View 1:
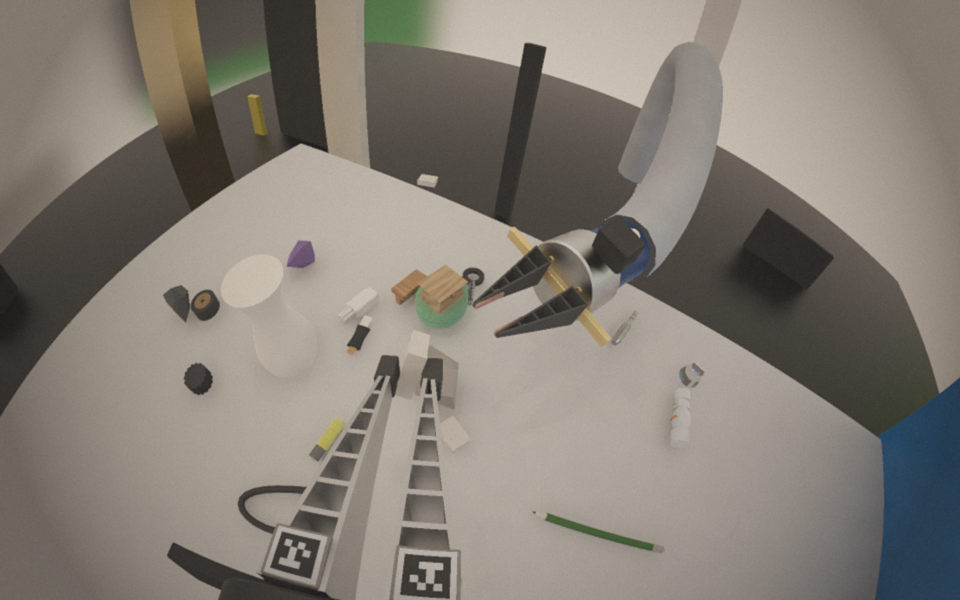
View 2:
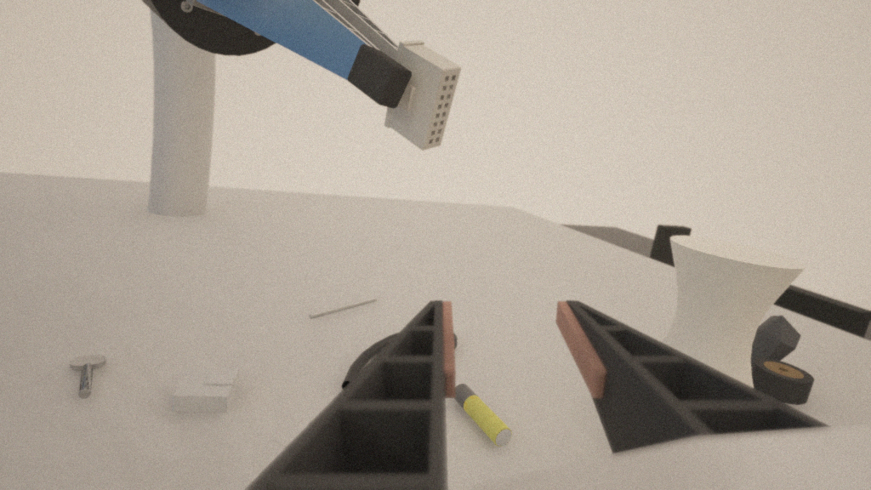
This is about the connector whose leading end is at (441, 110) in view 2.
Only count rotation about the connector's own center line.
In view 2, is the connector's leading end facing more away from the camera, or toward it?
Toward
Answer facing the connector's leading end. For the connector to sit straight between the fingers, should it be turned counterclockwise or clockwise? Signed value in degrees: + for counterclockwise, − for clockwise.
-18
